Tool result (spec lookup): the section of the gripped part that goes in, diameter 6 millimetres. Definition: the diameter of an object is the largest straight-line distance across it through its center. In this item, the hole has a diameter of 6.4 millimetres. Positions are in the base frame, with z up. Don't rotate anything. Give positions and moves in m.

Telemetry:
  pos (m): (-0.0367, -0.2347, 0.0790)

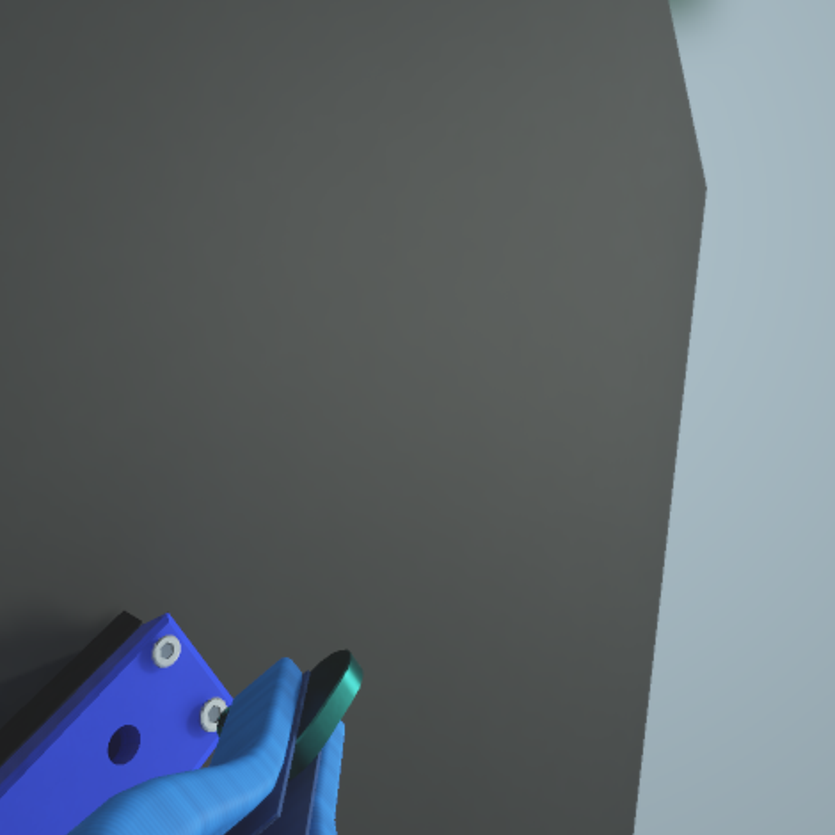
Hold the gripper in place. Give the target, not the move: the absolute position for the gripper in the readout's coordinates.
(-0.0367, -0.2347, 0.0790)
